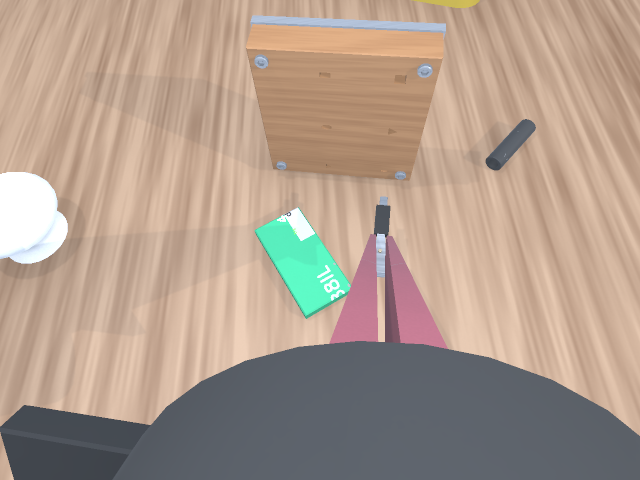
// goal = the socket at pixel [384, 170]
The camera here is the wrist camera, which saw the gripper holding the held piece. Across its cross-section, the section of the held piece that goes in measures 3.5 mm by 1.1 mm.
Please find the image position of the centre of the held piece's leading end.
(383, 197)
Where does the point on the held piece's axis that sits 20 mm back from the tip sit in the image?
(380, 236)
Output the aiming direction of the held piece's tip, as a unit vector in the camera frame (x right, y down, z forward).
[0.14, -0.90, 0.41]
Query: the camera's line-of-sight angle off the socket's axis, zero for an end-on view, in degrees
54
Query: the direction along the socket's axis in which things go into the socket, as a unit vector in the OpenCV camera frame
[0.14, -0.89, 0.44]
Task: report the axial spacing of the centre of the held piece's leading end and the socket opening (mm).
26.9
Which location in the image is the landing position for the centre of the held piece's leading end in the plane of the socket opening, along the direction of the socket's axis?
(387, 150)
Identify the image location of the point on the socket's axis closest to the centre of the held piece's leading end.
(381, 215)
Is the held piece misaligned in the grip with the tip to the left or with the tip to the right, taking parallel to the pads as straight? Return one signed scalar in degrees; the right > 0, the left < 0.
0
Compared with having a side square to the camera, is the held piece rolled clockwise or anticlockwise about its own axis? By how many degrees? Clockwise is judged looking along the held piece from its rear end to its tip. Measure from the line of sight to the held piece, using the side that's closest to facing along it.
Can't tell exactly from this view: somewhere between 36 degrees clockwise and 21 degrees anticlockwise. A closer look or another angle would help.
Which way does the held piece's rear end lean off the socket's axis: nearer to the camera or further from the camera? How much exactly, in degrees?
2 degrees further
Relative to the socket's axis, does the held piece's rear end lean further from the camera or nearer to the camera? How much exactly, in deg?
2 degrees further
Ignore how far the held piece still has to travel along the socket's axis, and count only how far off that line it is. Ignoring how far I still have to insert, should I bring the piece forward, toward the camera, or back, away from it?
I should bring it back.
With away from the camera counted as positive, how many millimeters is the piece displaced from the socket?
-16.8 mm
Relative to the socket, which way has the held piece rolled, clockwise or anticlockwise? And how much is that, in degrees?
Unclear from this view: somewhere between 49 degrees clockwise and 8 degrees anticlockwise. I'd look again from closer, or from another side.
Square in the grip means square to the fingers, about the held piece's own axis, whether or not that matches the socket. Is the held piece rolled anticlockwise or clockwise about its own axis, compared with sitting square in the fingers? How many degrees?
Can't tell exactly from this view: probably between 13 degrees clockwise and 44 degrees anticlockwise. I'd look again from closer, or from another side.
